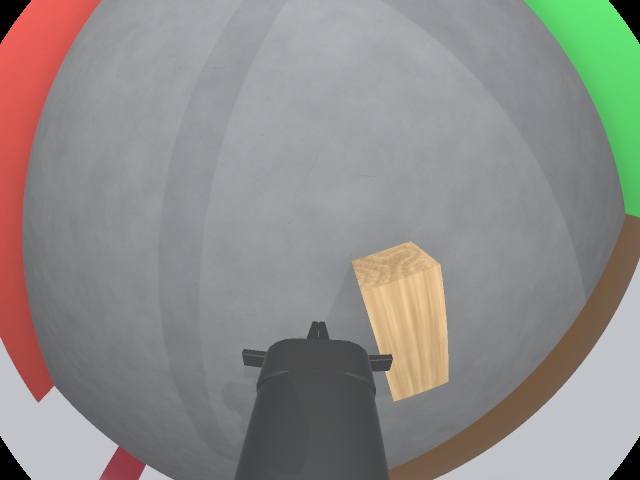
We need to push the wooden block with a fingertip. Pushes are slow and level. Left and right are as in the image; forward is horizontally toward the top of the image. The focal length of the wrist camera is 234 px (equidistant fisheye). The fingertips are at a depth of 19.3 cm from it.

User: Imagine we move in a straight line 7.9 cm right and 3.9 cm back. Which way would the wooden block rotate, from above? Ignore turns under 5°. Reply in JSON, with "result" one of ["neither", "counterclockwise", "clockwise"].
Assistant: {"result": "counterclockwise"}
